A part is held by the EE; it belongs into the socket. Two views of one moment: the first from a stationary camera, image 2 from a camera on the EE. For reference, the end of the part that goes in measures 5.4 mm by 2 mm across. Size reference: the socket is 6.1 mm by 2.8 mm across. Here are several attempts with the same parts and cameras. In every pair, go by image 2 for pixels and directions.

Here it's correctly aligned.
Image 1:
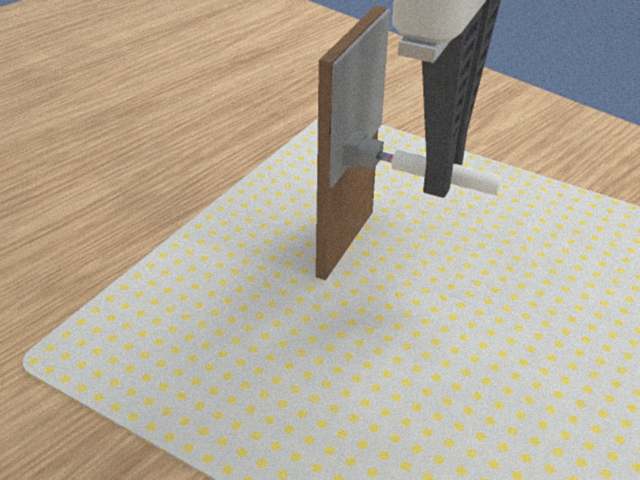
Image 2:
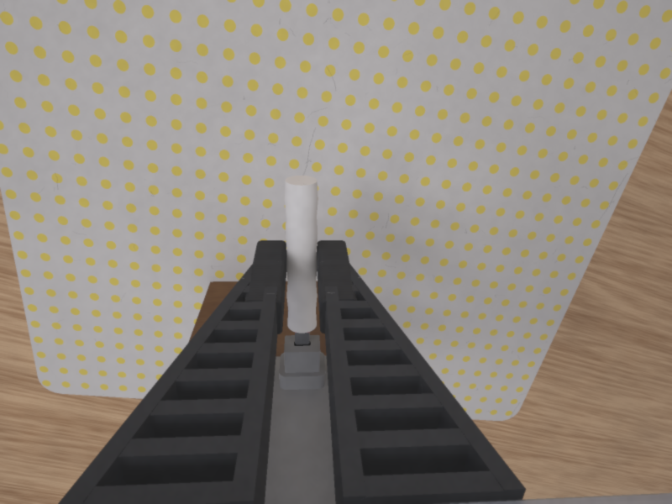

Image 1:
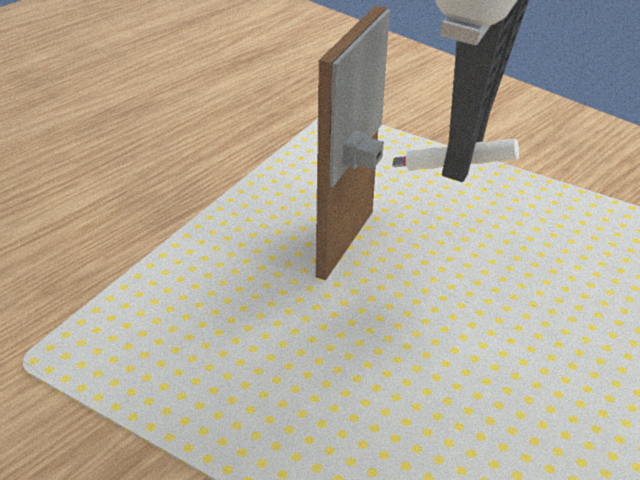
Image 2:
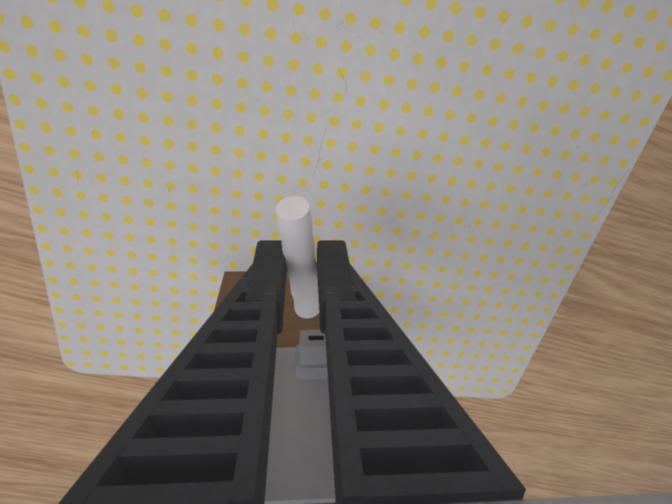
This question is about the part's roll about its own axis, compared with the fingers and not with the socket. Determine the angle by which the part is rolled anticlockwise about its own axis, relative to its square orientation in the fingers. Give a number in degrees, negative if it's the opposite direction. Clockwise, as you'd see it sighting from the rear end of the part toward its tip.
+21
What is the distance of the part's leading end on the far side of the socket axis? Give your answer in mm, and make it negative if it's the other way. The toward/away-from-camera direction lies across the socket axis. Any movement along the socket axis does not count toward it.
+4

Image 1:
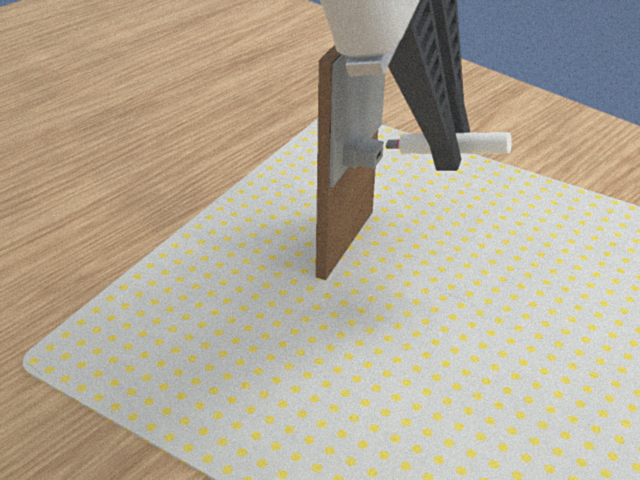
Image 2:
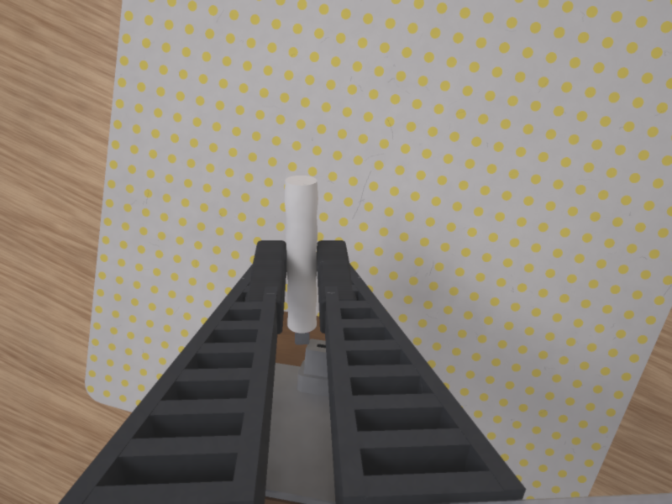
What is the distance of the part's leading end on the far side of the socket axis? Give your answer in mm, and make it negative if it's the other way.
-1

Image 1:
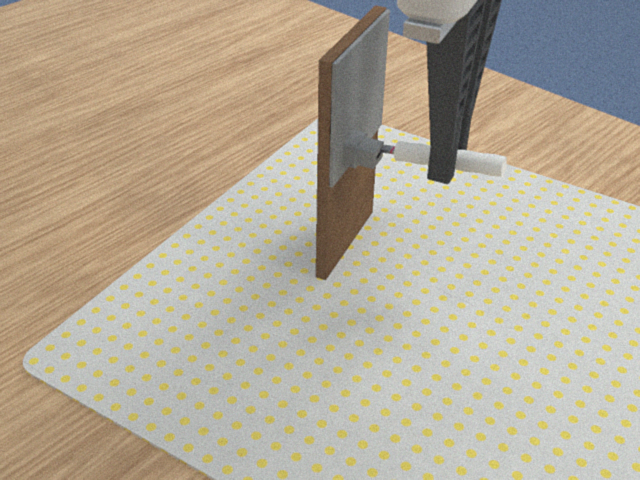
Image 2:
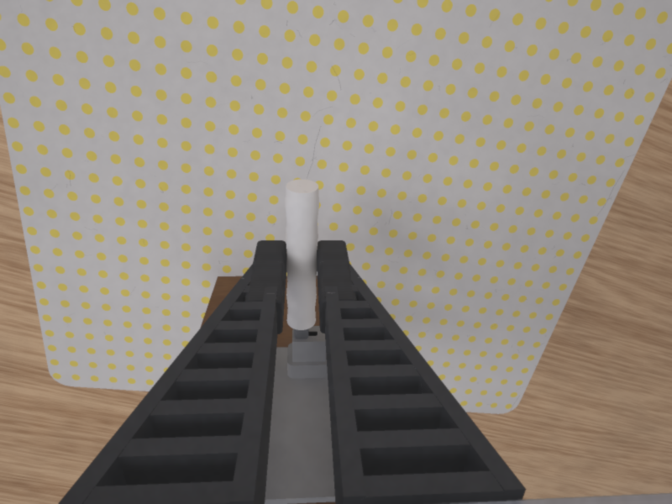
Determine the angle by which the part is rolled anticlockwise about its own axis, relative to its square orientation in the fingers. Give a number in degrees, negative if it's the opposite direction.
0
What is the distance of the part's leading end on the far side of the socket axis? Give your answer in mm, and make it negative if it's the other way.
-2

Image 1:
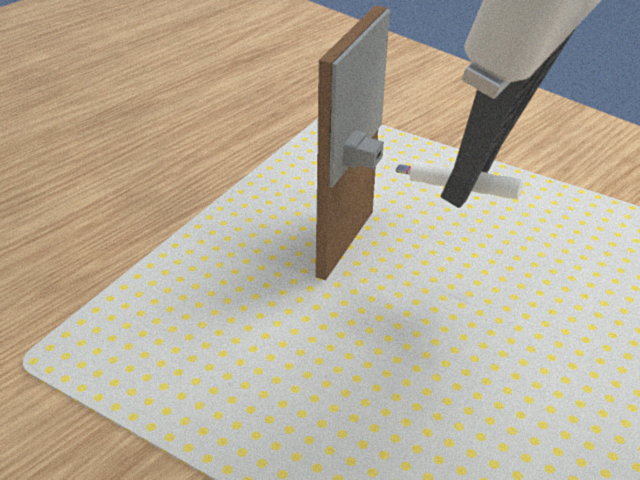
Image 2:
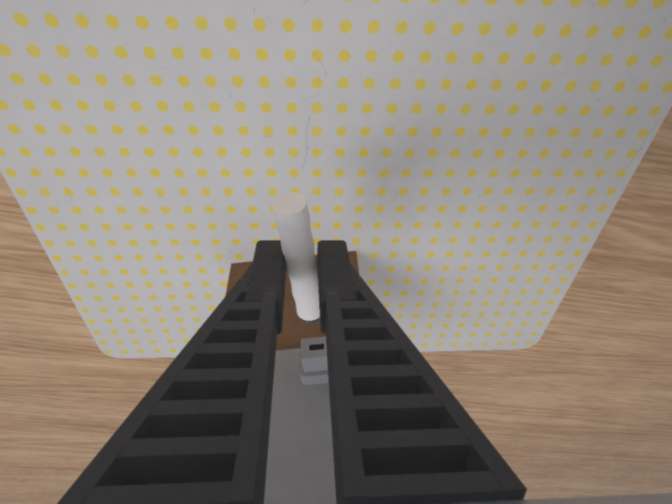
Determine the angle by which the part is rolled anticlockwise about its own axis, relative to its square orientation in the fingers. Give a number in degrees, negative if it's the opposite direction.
+3
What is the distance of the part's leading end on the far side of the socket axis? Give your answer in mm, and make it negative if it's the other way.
+5

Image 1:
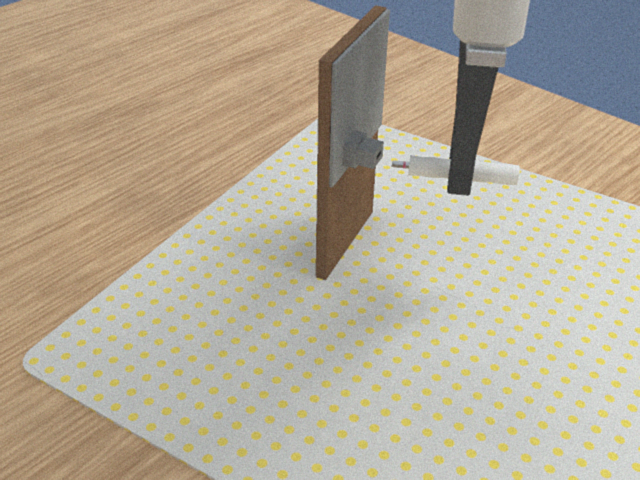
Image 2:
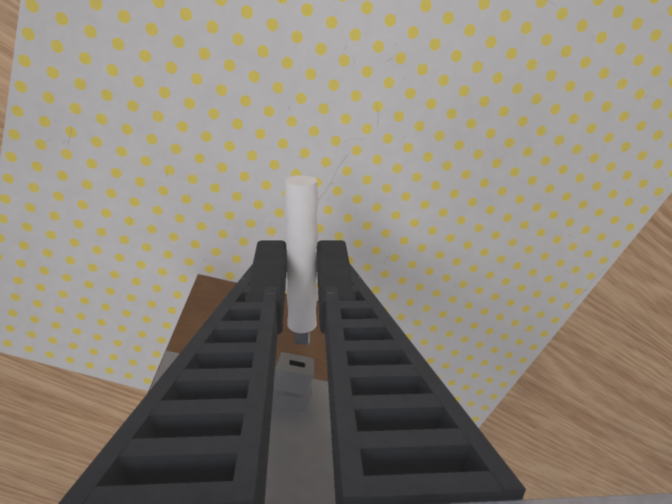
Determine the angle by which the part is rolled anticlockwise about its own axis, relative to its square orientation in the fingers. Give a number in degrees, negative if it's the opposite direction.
-13
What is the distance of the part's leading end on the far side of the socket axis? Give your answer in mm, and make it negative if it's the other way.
+3
